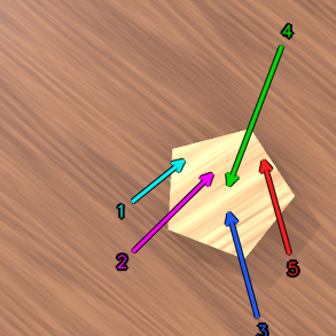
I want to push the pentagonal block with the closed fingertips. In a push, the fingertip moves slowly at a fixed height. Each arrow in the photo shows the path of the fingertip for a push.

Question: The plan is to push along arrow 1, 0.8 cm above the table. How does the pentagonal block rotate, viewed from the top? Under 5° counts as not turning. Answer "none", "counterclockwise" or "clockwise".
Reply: clockwise
